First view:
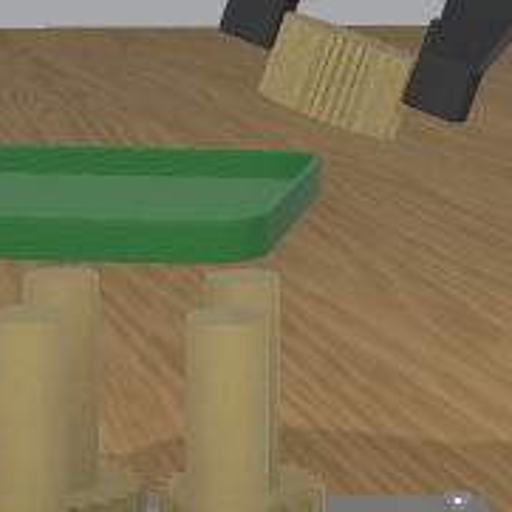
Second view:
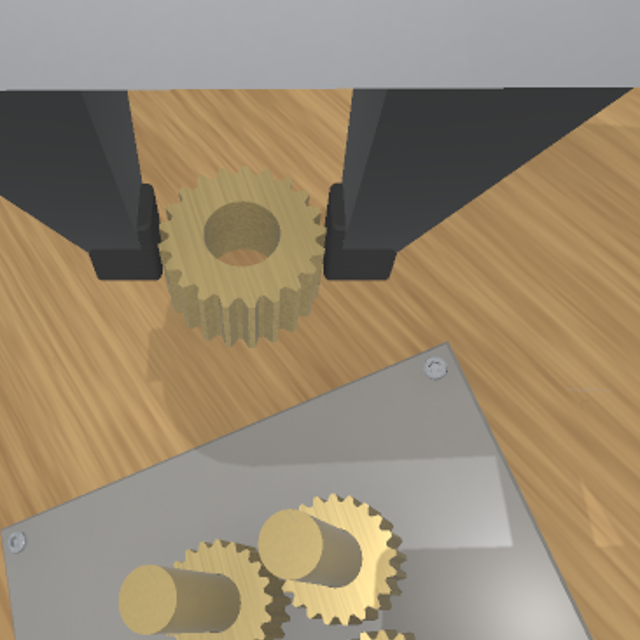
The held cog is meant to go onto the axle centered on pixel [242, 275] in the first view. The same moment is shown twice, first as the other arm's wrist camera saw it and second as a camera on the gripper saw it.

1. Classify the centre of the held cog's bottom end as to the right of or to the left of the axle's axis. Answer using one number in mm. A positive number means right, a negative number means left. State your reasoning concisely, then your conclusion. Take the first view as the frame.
Leading end at (327, 113), axle at (242, 275)
Gap along the axis ≈ 21.1 mm
Pushed straight on, it lands at (326, 232)
Its miss has a component of 82.6 px right
Scale that way ≈ 6.07 px/mm
Offset = 82.6 / 6.07 = 13.6 mm
So: 13.6
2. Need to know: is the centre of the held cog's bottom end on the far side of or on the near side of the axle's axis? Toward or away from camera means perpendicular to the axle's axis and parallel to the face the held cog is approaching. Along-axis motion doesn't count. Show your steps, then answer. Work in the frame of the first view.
The first view: leading end at (327, 113), axle at (242, 275)
The second view: leading end at (243, 278), axle at (289, 543)
Let g be the gap along the axis, d the offset away from the first view's camera, and s the offset to the right in the first view
s ≈ 13.6 mm
In the first view it looks 28.3 mm out along the axis: 0.98 g + 0.2 d - 0.01 s = 28.3
In the second view it looks -38.8 mm across the axis (down is positive): -0.79 d - 0.61 s = -38.8
Solving: g = 21.1 mm, d = 38.6 mm
So: Far side
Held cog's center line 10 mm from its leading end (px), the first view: (346, 59)
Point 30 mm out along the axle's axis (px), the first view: (243, 81)
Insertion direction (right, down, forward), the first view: [-0.01, 1.00, 0.07]
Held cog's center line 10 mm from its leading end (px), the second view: (242, 247)
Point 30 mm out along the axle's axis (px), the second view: (227, 524)
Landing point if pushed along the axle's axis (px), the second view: (280, 321)
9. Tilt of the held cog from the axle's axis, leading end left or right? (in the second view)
Left
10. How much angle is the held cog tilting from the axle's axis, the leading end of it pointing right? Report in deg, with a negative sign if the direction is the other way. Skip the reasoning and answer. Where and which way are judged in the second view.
-19
